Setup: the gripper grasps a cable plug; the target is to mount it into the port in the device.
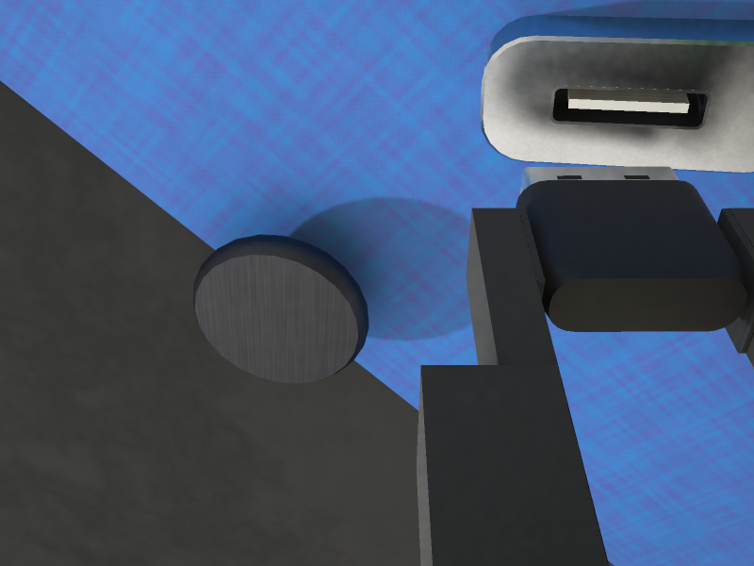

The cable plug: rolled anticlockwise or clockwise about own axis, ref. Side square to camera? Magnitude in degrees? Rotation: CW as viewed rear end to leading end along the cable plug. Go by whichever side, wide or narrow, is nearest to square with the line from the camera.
28° clockwise
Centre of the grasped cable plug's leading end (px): (595, 181)
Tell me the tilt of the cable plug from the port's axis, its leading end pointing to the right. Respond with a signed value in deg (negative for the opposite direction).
-9
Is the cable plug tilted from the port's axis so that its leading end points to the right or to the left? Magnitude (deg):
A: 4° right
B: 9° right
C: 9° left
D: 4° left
C
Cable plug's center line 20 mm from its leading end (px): (618, 238)
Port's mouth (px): (628, 107)
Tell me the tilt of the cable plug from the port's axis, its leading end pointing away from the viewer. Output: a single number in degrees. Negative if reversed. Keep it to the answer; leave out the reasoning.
-3
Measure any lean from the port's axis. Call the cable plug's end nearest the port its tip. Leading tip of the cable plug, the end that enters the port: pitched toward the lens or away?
Toward the lens
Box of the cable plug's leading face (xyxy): [519, 166, 673, 196]
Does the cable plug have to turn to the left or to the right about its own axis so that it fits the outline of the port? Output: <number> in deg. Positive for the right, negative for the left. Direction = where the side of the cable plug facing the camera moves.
-2
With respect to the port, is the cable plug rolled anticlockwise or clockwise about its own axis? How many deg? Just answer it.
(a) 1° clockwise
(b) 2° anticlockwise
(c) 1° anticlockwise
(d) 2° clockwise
d
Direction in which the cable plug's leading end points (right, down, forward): [0.00, -0.62, 0.78]
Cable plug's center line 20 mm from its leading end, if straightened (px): (599, 236)
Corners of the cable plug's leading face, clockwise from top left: (523, 166), (673, 166), (665, 196), (519, 196)
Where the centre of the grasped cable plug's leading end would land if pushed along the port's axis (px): (592, 149)
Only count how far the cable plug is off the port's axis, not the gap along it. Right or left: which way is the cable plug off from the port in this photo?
It's off to the left.
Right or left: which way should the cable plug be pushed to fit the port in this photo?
It should be pushed to the right.
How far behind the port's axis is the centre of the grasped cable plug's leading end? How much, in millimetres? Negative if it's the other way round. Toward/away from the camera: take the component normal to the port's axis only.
8.2
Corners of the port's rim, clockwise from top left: (555, 88), (709, 93), (701, 127), (551, 120)
